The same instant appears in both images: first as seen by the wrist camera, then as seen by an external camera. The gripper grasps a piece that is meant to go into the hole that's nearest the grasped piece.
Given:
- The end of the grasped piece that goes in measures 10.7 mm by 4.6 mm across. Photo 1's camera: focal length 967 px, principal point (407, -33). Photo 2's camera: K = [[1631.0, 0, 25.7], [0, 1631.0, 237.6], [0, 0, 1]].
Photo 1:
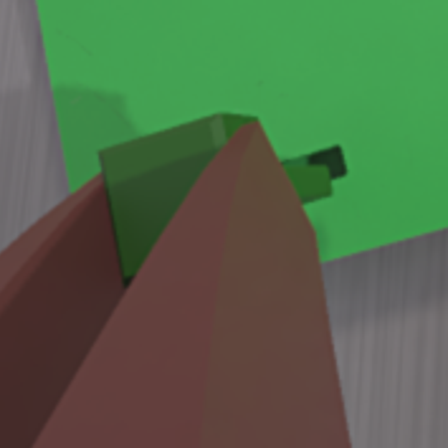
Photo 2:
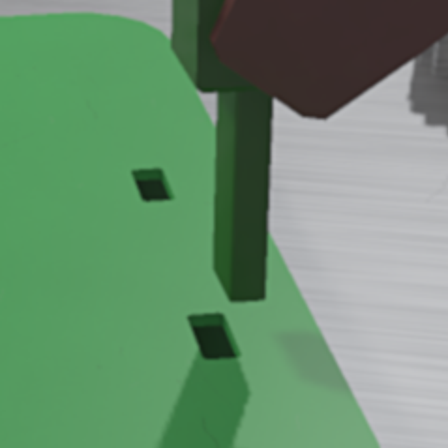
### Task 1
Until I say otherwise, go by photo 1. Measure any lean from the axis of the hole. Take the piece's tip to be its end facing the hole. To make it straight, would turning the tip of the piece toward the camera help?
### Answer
Yes
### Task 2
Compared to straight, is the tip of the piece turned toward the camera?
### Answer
No
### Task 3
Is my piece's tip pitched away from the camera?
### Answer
Yes.
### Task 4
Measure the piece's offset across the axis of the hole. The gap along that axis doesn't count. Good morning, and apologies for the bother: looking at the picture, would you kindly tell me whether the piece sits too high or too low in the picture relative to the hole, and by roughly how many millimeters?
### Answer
Too low, by 3 mm
